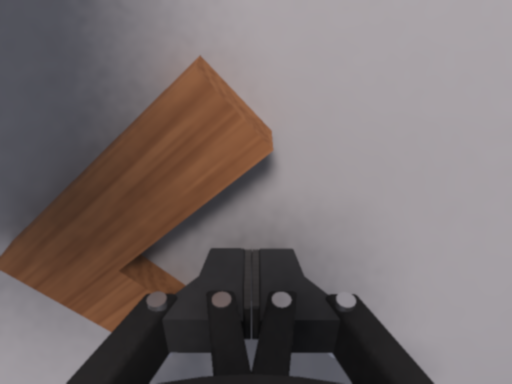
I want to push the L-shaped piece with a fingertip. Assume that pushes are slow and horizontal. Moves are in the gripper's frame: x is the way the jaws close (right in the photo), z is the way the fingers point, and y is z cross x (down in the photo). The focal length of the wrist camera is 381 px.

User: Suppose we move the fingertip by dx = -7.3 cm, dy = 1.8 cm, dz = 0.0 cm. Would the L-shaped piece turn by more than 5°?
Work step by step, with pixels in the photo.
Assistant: The push goes from (251, 264) to (22, 304).
In the photo, it goes mostly left.
The center of mass is at (130, 236).
The push's line passes below the center of mass.
Pushing left, below the center of mass, turns it clockwise.
Answer: Yes.

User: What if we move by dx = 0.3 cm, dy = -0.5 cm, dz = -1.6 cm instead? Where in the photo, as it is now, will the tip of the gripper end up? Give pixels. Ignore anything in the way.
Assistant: (262, 295)

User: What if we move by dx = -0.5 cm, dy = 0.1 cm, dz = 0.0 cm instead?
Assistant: (235, 267)

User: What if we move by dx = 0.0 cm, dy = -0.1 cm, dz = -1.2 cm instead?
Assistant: (251, 293)

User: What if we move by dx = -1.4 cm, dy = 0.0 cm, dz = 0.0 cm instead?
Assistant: (204, 264)

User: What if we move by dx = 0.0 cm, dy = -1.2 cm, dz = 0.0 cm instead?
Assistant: (252, 233)

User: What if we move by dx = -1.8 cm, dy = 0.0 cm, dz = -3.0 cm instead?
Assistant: (171, 360)
